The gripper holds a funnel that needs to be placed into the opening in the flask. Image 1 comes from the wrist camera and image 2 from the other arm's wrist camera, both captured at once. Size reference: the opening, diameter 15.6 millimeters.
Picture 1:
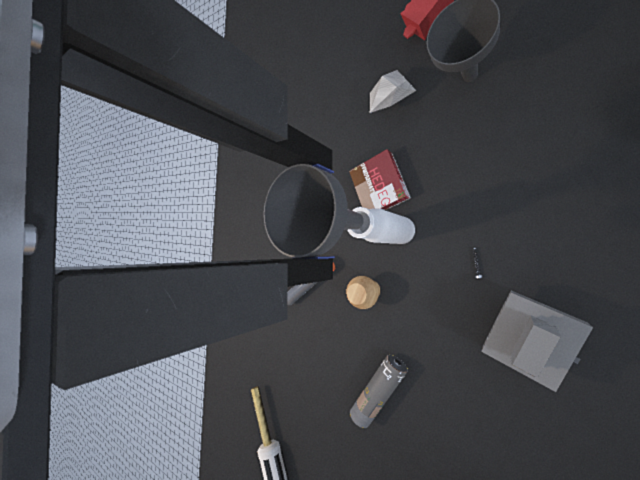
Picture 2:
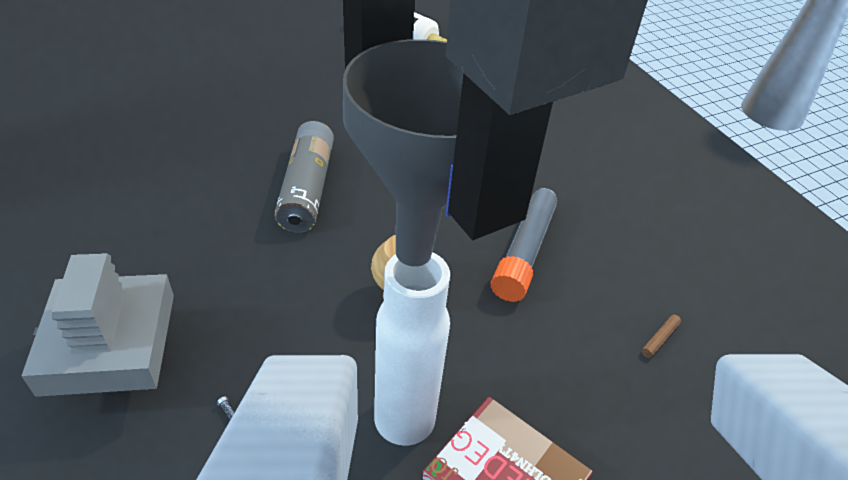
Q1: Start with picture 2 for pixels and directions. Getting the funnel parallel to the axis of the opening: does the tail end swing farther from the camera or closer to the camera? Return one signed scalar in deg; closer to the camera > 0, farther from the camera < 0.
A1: 1

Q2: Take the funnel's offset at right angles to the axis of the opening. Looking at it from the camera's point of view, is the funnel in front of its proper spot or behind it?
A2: front

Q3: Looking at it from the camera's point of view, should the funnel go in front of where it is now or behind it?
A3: behind

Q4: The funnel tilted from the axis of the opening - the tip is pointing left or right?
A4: left

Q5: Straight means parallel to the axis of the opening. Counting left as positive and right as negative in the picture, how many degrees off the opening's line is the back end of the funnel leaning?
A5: -2°
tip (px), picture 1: (355, 221)
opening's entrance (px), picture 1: (359, 222)
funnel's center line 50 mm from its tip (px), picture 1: (308, 212)
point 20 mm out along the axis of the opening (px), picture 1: (345, 219)
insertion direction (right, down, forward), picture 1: [0.55, 0.03, 0.84]
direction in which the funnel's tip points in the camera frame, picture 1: [0.58, 0.03, 0.82]
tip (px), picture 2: (413, 253)
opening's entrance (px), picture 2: (417, 271)
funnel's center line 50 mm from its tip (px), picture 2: (430, 115)
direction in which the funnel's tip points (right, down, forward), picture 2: [-0.10, 0.71, 0.70]
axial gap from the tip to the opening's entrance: 9.6 mm
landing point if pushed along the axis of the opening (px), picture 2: (411, 274)
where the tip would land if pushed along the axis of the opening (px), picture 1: (362, 222)
